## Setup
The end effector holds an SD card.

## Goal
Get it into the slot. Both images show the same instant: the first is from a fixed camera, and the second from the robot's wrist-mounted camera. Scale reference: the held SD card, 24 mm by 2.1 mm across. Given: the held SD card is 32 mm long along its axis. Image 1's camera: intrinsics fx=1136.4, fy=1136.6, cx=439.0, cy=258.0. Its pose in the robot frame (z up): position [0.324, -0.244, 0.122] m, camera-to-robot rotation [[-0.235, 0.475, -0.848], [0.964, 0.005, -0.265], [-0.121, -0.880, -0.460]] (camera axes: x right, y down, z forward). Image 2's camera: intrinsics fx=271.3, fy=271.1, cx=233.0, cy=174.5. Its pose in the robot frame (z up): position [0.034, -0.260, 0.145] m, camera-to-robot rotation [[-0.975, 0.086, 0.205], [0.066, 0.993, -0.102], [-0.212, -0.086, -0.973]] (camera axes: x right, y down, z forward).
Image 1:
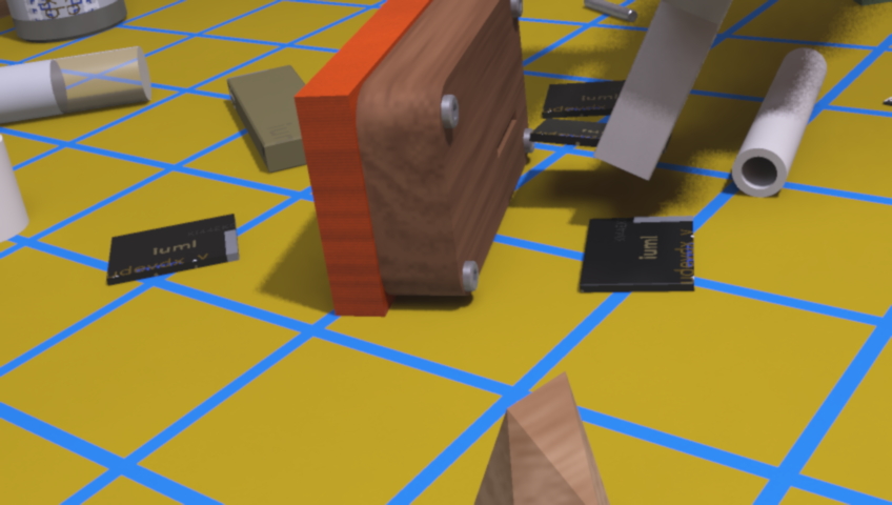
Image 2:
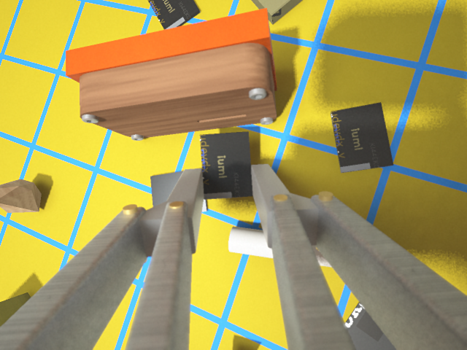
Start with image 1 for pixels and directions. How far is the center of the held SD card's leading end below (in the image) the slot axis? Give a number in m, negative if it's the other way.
-0.001
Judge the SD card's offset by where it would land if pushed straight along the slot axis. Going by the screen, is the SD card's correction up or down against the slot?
The correction is down on the screen.
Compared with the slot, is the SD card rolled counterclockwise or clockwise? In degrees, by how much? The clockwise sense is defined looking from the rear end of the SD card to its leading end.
13° clockwise
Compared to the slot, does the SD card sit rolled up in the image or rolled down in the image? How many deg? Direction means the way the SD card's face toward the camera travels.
13° up
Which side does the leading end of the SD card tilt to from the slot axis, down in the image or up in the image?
Up
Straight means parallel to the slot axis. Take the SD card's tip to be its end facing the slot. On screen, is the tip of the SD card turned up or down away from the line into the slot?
up
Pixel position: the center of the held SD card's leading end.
(538, 129)
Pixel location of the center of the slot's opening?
(507, 132)
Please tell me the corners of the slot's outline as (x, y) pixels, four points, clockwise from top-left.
(515, 109), (516, 119), (498, 158), (497, 146)
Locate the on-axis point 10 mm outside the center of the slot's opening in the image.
(547, 131)
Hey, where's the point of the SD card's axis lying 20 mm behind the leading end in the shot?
(618, 136)
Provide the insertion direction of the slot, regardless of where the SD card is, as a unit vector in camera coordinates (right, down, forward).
[-0.96, -0.01, 0.26]
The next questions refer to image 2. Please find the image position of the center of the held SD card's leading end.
(224, 133)
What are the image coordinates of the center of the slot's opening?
(221, 118)
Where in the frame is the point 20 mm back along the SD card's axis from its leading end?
(226, 173)
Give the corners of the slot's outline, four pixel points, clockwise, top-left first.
(196, 121), (245, 114), (246, 116), (198, 122)
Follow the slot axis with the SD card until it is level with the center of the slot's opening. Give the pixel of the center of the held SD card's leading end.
(223, 118)
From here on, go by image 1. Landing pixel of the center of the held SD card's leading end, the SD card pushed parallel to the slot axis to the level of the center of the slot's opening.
(507, 130)
